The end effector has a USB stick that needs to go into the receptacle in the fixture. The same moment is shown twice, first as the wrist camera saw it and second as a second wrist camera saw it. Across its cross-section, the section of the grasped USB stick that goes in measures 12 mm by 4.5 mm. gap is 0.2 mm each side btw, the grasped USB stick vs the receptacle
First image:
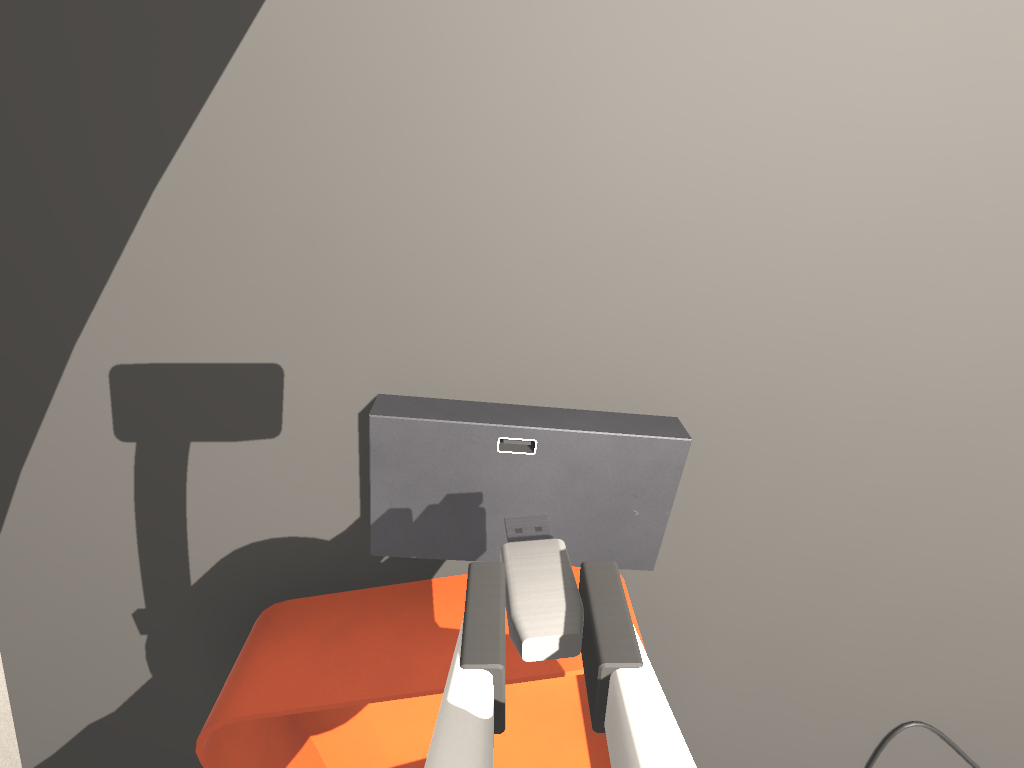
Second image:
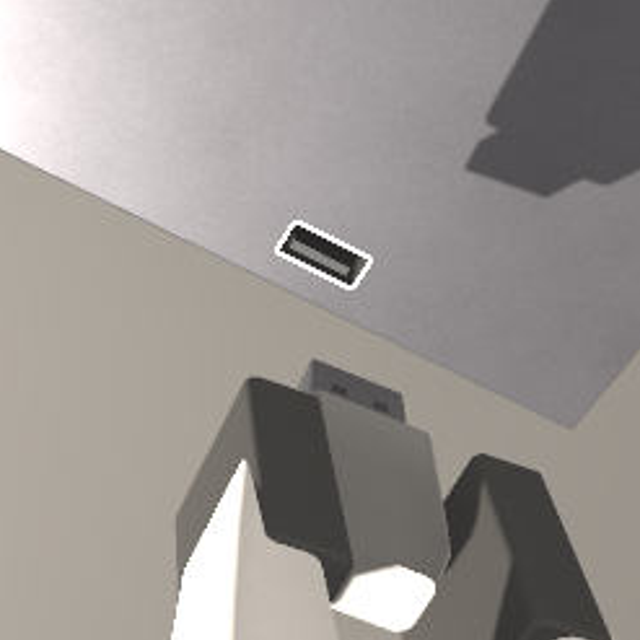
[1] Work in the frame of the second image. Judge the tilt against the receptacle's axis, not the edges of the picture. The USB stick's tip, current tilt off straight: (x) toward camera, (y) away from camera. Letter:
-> y
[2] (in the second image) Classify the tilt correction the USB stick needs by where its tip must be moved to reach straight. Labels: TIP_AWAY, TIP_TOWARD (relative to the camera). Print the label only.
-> TIP_TOWARD
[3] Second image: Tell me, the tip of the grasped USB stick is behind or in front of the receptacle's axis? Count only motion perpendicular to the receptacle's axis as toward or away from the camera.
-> in front
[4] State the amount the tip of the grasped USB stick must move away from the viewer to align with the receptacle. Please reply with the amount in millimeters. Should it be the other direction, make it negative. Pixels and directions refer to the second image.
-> 1
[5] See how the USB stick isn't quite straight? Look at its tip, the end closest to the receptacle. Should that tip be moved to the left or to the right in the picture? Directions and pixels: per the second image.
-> Left
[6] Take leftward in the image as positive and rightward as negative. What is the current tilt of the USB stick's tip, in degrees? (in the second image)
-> -4°
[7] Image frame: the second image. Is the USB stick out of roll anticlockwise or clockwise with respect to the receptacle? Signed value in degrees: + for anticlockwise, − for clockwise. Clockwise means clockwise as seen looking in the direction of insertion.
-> 6
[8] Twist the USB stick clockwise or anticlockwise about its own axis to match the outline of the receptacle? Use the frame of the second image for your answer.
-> clockwise
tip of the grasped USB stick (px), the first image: [525, 522]
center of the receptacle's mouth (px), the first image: [517, 445]
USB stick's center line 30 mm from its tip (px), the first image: [544, 611]
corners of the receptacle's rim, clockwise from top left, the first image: [499, 438], [535, 441], [533, 453], [498, 450]
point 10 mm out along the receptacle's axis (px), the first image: [518, 462]
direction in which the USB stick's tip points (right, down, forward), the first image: [-0.12, -0.43, 0.90]
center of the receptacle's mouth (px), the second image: [324, 255]
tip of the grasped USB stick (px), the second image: [349, 390]
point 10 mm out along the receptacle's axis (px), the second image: [330, 286]
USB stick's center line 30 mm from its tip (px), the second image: [360, 532]
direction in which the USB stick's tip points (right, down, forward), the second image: [0.10, -0.52, 0.85]
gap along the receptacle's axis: 39 mm
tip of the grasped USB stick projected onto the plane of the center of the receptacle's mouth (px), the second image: [320, 251]
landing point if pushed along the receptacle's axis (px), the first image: [518, 446]
